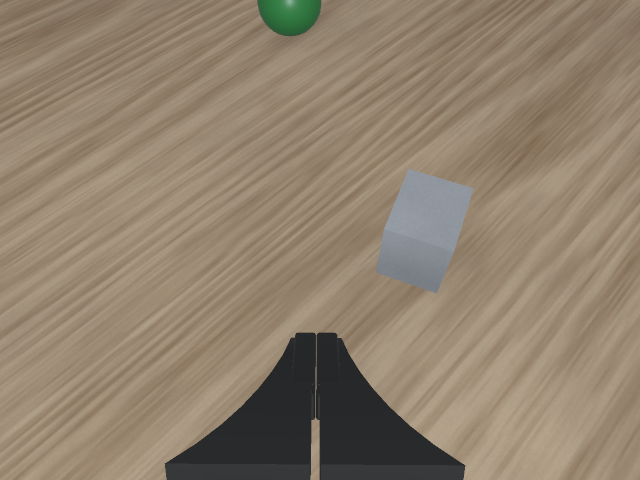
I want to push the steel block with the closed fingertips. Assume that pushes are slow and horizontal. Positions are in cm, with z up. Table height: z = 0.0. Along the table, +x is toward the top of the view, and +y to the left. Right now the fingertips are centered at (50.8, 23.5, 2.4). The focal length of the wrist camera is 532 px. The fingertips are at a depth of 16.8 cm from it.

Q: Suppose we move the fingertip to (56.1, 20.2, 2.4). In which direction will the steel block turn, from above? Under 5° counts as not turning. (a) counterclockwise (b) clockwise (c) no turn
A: b

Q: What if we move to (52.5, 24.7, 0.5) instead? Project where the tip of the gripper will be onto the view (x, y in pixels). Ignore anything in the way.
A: (283, 318)
